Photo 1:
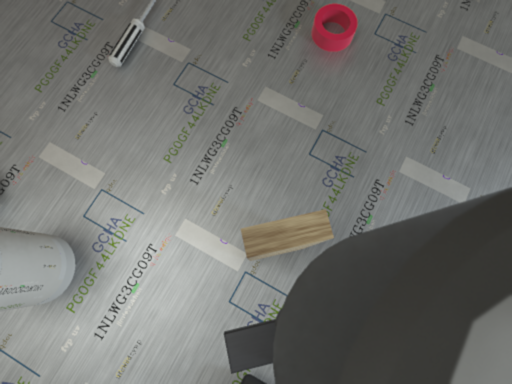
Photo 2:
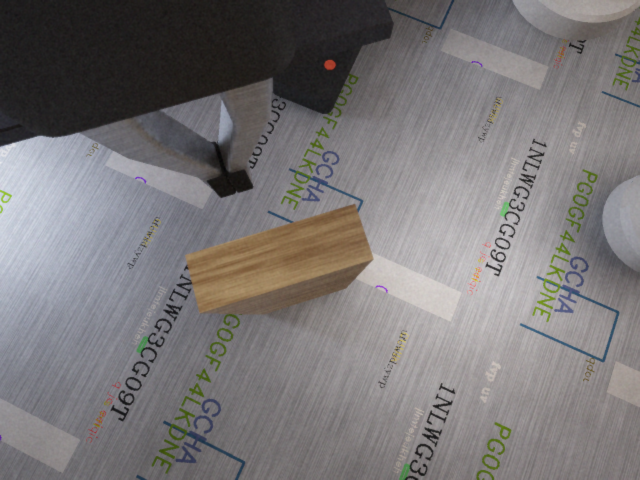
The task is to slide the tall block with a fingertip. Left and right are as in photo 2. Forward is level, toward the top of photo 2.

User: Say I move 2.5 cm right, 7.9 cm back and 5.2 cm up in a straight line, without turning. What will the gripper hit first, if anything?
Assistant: The tall block
